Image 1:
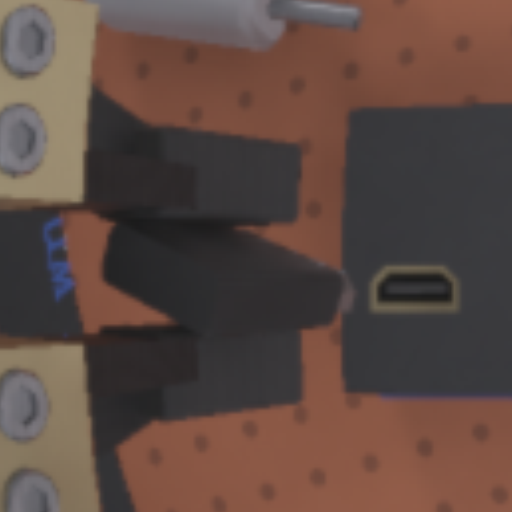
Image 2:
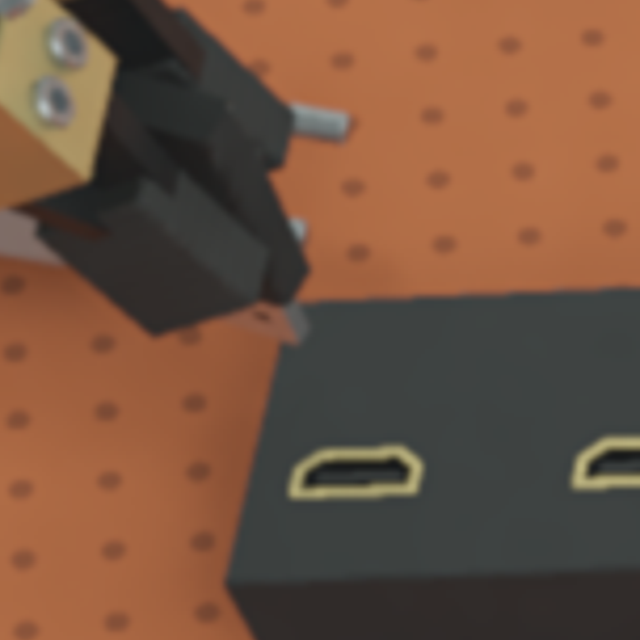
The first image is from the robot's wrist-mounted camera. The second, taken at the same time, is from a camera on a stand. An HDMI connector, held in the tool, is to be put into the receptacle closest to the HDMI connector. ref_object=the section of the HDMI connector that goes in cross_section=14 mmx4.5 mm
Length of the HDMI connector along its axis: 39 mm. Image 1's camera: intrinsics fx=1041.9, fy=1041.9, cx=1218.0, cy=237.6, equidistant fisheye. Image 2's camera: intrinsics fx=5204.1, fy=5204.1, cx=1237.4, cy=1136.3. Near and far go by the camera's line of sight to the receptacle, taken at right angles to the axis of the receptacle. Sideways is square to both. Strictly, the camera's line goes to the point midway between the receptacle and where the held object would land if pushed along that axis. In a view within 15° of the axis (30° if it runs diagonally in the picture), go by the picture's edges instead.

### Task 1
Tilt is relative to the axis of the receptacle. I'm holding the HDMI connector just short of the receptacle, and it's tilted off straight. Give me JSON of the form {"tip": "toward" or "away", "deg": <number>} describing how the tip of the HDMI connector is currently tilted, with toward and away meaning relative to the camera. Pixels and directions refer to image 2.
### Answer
{"tip": "away", "deg": 4}

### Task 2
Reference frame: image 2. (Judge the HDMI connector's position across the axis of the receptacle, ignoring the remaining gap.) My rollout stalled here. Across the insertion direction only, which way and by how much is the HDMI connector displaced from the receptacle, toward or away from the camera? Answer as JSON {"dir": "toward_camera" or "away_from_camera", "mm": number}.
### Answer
{"dir": "away_from_camera", "mm": 1.8}

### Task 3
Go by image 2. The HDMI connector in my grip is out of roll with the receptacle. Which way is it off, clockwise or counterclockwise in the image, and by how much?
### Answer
Clockwise, by 20°.

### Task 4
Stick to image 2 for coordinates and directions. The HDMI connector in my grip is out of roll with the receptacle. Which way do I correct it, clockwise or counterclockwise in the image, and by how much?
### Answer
Counterclockwise, by 20°.

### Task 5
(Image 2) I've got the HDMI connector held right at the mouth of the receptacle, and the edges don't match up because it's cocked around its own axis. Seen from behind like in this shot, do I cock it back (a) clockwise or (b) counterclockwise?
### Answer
b

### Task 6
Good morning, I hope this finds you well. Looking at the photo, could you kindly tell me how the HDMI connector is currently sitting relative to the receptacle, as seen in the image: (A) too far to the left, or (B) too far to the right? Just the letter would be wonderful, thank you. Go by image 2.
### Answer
A

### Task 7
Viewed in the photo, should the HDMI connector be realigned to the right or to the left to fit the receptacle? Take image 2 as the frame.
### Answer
Right
